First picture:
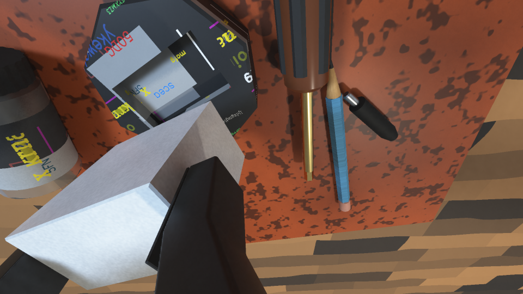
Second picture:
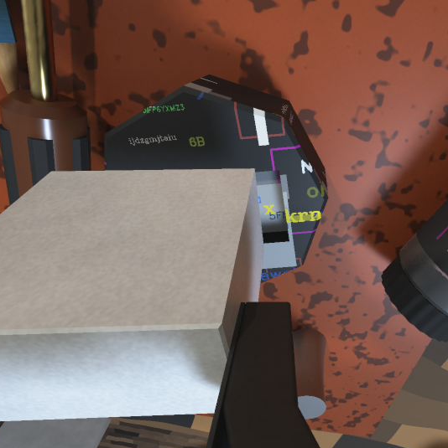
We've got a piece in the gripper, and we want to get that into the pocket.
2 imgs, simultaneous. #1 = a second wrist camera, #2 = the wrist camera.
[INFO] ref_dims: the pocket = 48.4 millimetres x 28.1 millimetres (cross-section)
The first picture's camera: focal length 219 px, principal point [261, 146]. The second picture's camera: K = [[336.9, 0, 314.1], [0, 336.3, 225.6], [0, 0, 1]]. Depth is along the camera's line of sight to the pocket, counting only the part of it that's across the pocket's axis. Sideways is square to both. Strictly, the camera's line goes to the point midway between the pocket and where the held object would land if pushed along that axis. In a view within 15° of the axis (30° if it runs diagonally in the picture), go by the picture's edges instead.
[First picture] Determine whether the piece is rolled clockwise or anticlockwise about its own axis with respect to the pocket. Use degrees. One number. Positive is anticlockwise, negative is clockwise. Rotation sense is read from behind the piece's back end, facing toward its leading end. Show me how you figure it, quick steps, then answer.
Across its leading end, its midline runs from [160, 125] to [197, 172]
Matched to the pocket, that would run from [158, 126] to [199, 171]
So it's rolled about 5° clockwise
=> -5

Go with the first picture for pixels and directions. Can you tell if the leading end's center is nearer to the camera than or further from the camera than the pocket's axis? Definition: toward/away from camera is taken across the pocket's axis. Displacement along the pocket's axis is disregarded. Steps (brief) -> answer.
The first picture: leading end at [180, 150], pocket at [171, 88]
The second picture: leading end at [169, 213], pocket at [216, 213]
Let g be the gap along the axis, d the offset away from the first picture's camera, and s the offset to the right in the first picture
s ≈ 15.3 mm
In the first picture it looks 18.1 mm out along the axis: 0.51 g + 0.85 d - 0.11 s = 18.1
In the second picture it looks 5.1 mm out along the axis: 0.52 g - 0.73 d - 0.45 s = 5.1
Solving: g = 30.2 mm, d = 5.1 mm
=> further

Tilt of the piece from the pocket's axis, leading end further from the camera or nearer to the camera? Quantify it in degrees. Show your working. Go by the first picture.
If it were straight, the piece would be seen about 43° from end-on
It's seen about 40° from end-on
Its back end leans 43 - 40 = 3° nearer to the camera, so its leading end points further from the camera
=> further, 3 deg

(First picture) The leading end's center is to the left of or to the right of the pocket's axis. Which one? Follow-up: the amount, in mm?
right, 15.3 mm

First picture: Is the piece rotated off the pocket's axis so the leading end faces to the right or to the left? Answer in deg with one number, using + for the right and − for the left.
7

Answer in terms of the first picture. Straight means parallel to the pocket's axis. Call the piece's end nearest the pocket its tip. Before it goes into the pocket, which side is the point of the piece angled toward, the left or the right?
It's angled toward the right.
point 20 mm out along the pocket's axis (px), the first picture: [156, 108]
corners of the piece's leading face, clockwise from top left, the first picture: [118, 145], [210, 101], [243, 154], [157, 187]
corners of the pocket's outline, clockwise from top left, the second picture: [134, 182], [279, 170], [289, 241], [161, 251]
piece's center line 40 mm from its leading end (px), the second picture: [92, 361]
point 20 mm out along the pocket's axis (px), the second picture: [200, 244]
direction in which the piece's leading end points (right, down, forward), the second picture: [-0.04, -0.61, 0.79]
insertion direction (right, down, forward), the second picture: [-0.02, -0.50, 0.87]
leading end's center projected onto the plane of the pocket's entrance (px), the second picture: [201, 170]
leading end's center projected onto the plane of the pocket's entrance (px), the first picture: [196, 112]
